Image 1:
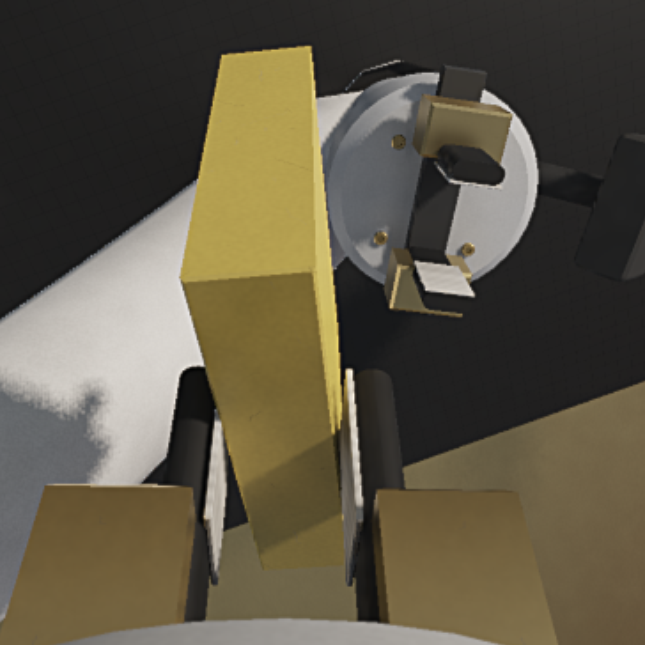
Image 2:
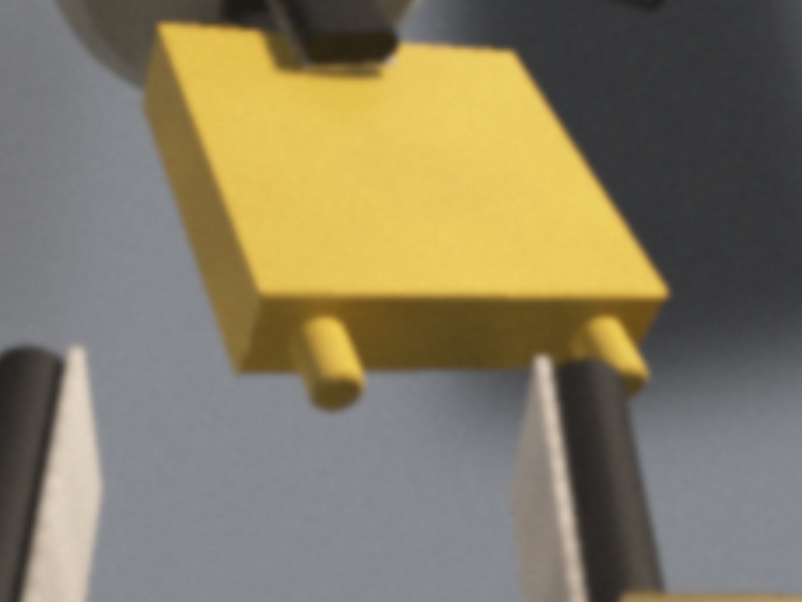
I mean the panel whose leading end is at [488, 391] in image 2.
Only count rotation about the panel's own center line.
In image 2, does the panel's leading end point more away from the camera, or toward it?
Toward
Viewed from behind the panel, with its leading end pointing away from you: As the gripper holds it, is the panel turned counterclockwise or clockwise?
Counterclockwise
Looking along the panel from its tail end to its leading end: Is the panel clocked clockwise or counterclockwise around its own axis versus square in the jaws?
Counterclockwise
